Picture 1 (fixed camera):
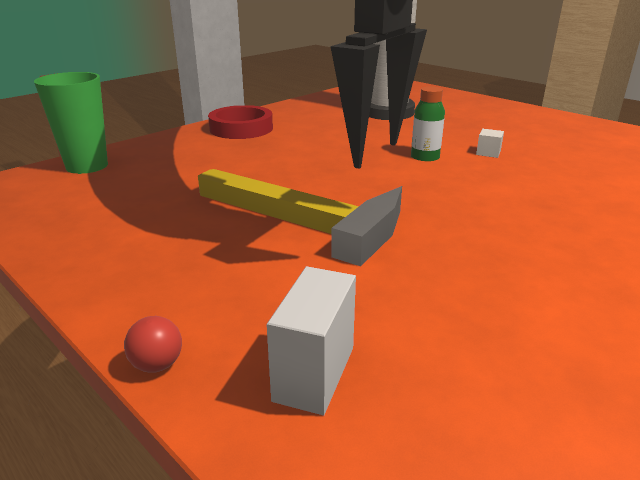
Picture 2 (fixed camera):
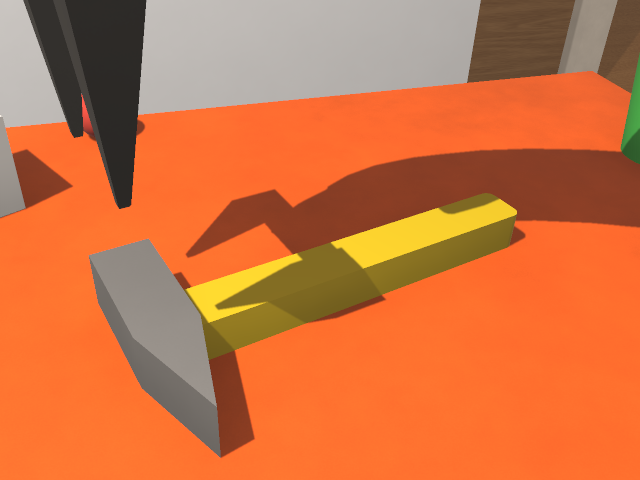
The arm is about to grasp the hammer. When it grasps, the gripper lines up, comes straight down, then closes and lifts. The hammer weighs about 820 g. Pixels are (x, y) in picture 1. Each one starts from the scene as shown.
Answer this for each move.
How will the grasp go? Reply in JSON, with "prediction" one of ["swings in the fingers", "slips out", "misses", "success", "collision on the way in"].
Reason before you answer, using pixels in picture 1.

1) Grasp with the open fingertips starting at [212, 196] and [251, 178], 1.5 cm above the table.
Way in: clear.
The fingers overlap it by 0.9 cm from their tips.
Width at the pads: 2.8 cm
Once gripped, the pads press on it head-on.
Weight: about 820 g
Center of mass: [360, 223], 16.6 cm horizontally from the middle of where it's gripped
That's more twist than the pads can resist.
Answer: {"prediction": "swings in the fingers"}

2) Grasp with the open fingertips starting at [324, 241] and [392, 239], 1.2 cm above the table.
Way in: clear.
The fingers overlap it by 2.0 cm from their tips.
Width at the pads: 4.3 cm
Once gripped, the pads press on it about 30° from head-on.
Weight: about 820 g
Center of mass: [360, 223], 3.0 cm horizontally from the middle of where it's gripped
That's more twist than the pads can resist.
Answer: {"prediction": "swings in the fingers"}
